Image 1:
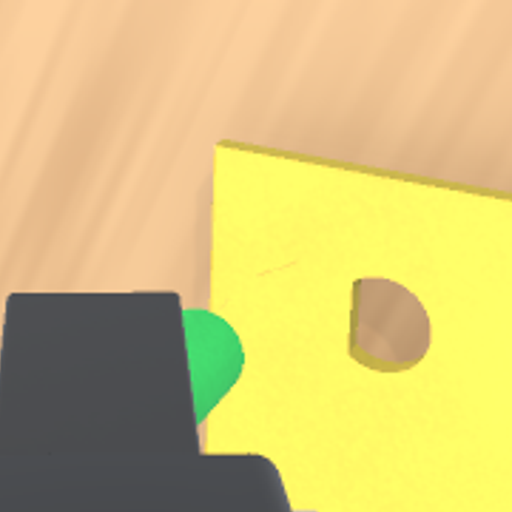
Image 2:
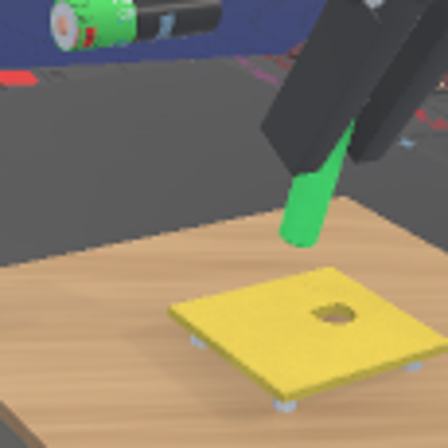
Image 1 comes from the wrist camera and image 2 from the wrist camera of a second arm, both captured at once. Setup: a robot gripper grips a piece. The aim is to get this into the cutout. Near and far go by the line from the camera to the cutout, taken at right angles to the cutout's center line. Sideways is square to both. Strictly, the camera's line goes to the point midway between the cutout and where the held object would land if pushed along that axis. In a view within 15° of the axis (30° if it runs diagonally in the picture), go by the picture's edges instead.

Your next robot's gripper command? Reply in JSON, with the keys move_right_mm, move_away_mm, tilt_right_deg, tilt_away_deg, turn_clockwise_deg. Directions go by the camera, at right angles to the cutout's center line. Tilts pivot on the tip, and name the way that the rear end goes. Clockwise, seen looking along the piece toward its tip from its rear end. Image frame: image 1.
{"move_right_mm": 10.8, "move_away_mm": -8.5, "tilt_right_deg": -1, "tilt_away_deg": 8, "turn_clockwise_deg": 0}
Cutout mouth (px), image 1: x=380, y=325
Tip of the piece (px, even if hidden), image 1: x=201, y=351
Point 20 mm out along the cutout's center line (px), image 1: x=303, y=417
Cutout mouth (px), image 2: x=333, y=312
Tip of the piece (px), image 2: x=297, y=238
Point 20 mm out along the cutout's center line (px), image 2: x=346, y=227
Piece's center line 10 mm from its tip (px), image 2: x=309, y=197
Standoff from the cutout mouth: 12 mm
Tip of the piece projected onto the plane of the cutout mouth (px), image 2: x=290, y=287
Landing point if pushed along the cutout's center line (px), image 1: x=250, y=303
